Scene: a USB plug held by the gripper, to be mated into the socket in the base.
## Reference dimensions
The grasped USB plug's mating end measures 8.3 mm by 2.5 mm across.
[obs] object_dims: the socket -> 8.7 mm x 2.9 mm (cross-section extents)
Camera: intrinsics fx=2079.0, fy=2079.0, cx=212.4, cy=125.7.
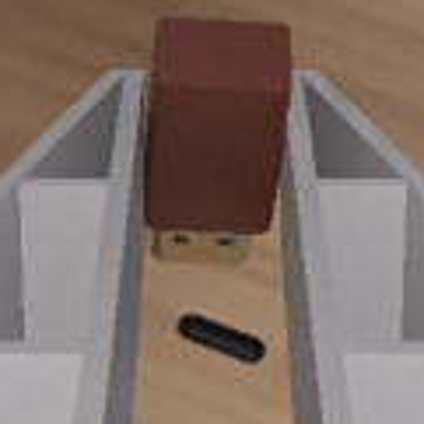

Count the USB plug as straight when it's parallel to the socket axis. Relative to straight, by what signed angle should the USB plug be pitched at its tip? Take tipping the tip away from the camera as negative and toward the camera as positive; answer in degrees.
-7°

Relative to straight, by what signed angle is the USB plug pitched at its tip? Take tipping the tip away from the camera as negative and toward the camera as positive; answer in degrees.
+7°

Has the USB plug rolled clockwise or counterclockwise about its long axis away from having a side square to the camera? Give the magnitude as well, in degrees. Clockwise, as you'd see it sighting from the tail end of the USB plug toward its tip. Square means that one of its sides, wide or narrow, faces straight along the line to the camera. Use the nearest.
counterclockwise, 5°

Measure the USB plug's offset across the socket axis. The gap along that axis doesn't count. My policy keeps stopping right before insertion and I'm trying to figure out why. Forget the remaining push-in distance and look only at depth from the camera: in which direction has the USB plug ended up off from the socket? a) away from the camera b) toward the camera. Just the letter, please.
b

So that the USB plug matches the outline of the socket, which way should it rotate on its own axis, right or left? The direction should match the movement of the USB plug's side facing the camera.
left

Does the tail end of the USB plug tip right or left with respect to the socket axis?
right

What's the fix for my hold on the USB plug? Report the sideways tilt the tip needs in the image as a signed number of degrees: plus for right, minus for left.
4°

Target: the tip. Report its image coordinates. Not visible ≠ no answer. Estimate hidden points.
[200, 254]

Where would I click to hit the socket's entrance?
[221, 338]

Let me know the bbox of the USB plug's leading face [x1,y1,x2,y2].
[151, 241, 248, 267]

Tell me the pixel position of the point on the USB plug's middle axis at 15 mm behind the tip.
[214, 134]

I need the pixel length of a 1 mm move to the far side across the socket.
9.6

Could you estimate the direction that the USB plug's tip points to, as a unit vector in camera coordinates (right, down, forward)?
[-0.08, 0.68, 0.73]

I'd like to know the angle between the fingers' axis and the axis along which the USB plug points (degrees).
63°

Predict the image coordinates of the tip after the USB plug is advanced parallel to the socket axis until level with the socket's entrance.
[199, 345]
